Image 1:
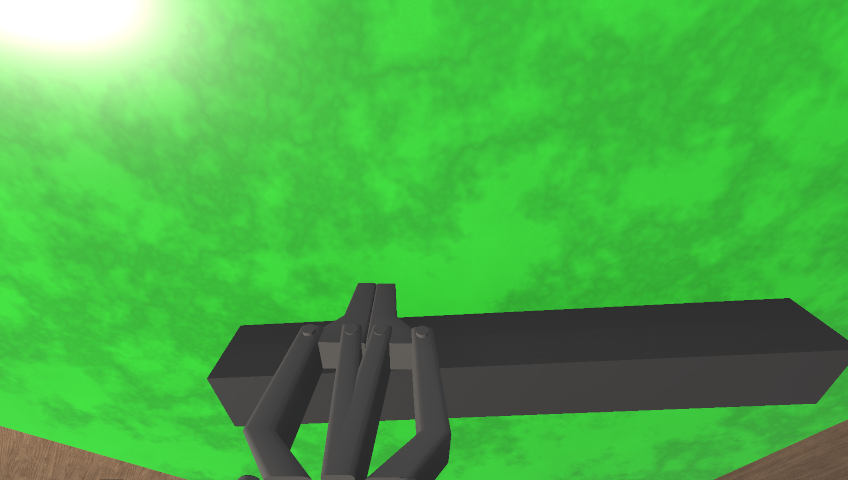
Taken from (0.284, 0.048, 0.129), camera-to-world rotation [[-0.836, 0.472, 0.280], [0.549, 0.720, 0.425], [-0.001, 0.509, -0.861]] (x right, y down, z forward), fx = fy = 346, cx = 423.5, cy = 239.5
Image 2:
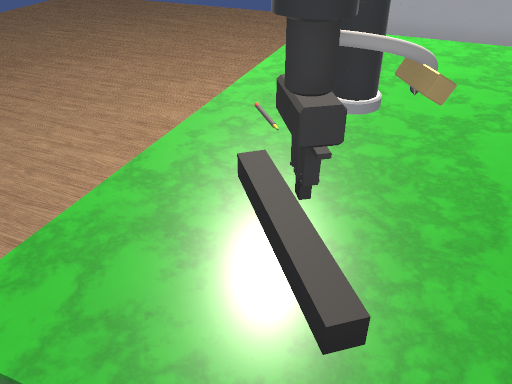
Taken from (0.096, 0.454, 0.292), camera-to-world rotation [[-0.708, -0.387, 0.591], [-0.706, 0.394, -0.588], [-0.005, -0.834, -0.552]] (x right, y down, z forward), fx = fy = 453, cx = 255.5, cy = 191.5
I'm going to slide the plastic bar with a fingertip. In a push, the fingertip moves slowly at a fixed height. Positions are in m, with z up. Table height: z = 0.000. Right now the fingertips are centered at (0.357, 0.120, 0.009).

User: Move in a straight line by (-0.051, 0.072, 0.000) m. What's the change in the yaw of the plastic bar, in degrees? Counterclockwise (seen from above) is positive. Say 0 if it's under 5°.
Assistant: 0

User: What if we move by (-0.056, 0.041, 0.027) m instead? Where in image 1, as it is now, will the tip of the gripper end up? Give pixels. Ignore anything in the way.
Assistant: (549, 349)

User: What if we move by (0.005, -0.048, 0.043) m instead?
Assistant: (243, 289)

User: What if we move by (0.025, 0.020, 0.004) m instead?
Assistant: (360, 350)
